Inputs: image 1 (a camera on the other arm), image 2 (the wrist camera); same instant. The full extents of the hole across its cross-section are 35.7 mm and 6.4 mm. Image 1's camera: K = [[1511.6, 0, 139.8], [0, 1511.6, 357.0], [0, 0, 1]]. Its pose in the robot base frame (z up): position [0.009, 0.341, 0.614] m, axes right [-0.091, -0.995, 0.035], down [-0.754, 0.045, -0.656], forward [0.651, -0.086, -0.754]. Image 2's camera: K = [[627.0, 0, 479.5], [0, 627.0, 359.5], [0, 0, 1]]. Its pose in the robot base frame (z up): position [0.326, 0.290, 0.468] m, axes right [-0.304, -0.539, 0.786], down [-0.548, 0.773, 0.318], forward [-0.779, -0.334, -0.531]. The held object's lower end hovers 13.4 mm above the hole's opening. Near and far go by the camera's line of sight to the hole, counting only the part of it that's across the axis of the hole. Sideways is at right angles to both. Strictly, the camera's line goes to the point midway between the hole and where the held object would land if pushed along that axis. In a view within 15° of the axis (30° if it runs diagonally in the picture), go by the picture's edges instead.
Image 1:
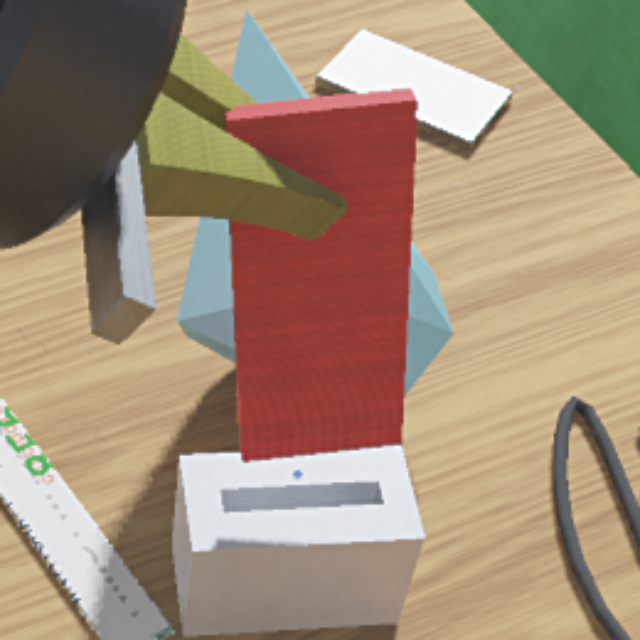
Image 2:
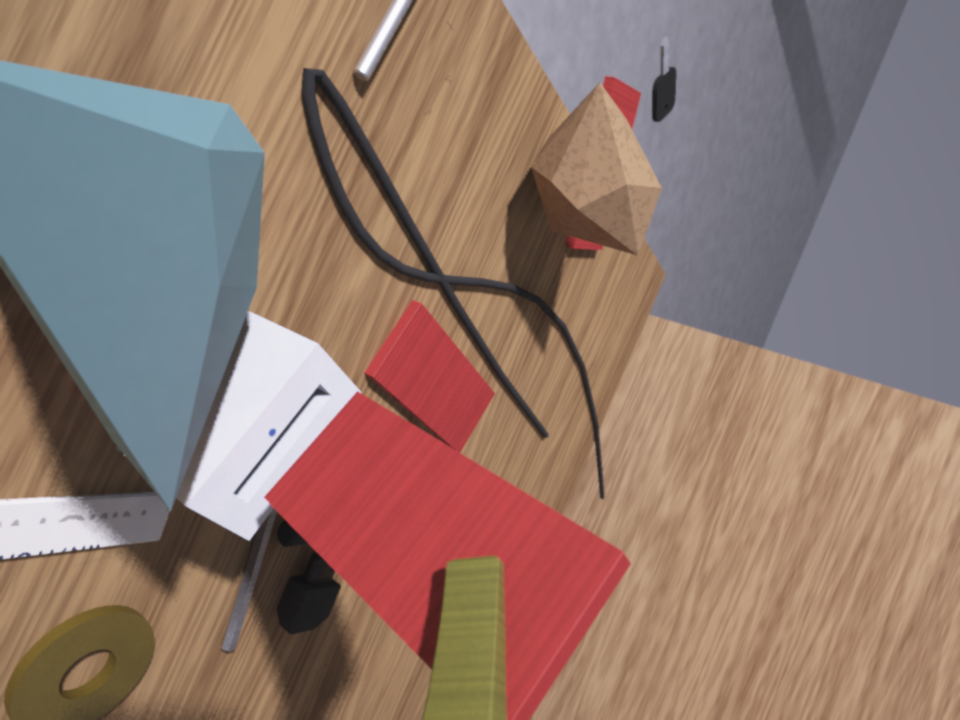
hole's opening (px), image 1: [302, 496]
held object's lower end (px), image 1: [320, 446]
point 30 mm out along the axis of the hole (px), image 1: [318, 410]
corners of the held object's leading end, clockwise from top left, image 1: [239, 447], [397, 430], [402, 445], [242, 463]
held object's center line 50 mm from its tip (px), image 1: [320, 257]
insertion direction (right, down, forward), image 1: [-0.04, 0.66, 0.75]
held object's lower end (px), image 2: [317, 447]
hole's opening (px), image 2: [284, 442]
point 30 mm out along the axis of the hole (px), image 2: [361, 490]
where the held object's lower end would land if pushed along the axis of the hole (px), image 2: [284, 427]
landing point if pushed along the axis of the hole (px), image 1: [312, 483]
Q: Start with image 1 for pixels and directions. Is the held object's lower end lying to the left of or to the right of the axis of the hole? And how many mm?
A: right, 1.7 mm
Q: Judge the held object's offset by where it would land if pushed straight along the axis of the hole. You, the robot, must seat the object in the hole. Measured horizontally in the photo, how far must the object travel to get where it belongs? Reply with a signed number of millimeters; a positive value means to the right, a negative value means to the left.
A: -1.7 mm
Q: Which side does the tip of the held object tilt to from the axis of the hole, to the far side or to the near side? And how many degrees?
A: near side, 8 degrees
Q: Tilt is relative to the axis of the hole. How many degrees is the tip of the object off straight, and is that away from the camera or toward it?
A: 8°, toward the camera
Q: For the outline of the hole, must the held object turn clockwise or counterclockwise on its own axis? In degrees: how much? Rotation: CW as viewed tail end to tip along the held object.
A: 0 degrees
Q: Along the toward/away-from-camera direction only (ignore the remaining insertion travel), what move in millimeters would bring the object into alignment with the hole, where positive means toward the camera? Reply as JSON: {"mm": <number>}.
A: {"mm": 4.1}
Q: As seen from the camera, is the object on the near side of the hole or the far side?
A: far
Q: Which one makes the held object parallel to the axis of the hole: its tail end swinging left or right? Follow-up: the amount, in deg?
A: right, 8 degrees
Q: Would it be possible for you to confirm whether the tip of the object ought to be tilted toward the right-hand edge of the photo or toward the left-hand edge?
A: It ought to be tilted toward the left-hand edge.
